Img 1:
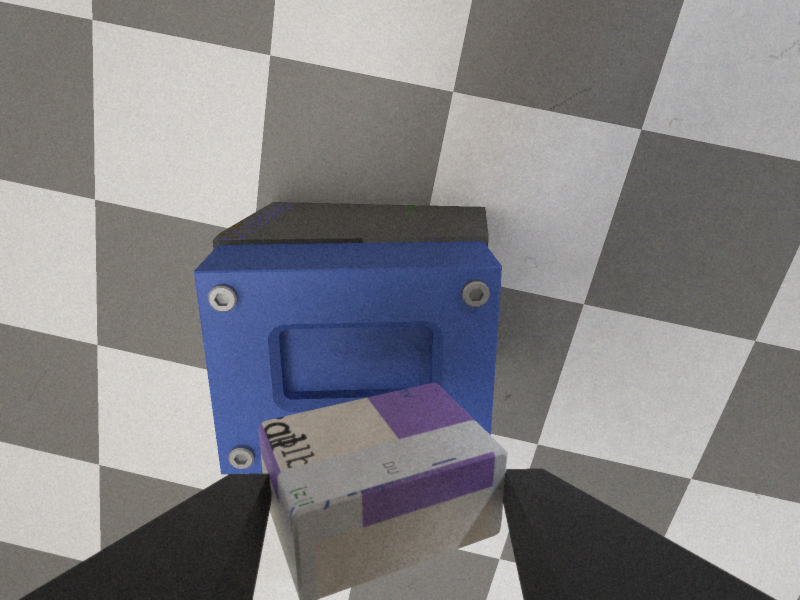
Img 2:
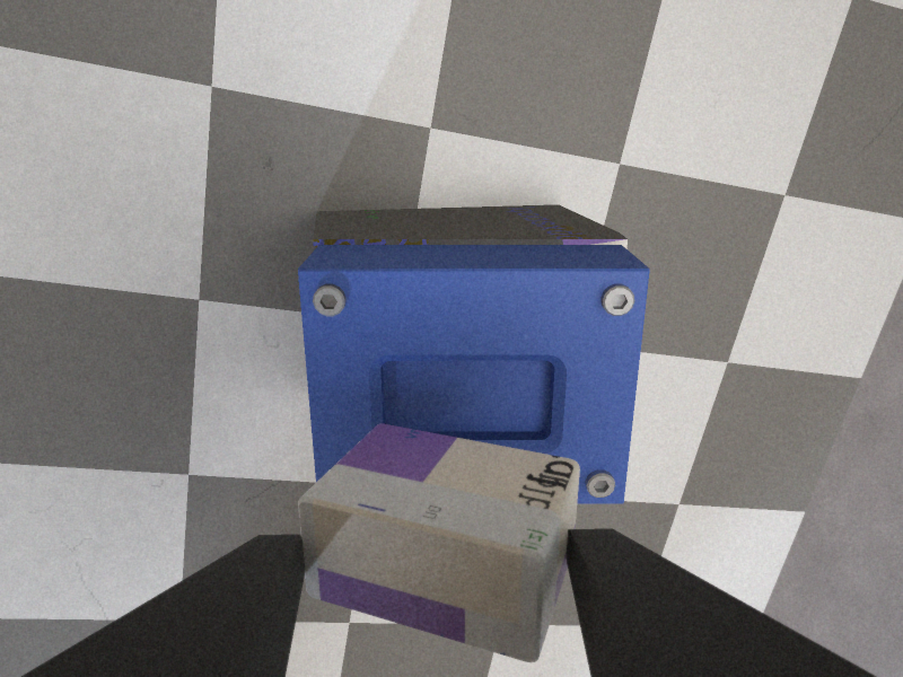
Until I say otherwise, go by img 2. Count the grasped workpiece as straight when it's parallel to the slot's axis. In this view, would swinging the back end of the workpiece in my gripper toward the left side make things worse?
Yes
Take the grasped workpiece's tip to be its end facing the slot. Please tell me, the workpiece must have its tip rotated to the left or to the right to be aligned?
To the left.
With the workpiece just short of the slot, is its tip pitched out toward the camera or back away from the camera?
Back away from the camera
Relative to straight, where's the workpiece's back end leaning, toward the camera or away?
It's leaning toward the camera.
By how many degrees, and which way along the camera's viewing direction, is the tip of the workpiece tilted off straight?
2° away from the camera
